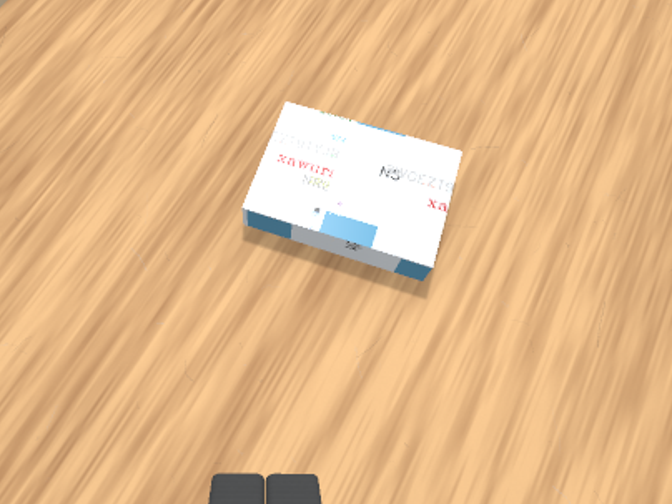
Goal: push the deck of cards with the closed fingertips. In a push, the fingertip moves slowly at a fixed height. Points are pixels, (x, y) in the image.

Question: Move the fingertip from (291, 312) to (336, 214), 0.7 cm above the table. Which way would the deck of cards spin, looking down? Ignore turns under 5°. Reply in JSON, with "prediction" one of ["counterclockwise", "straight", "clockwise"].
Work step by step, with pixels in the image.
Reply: In the image, it goes mostly up.
The center of mass is at (351, 188).
The push's line passes through the center of mass.
Pushing up, through the center of mass, slides it with almost no turn.
Answer: {"prediction": "straight"}
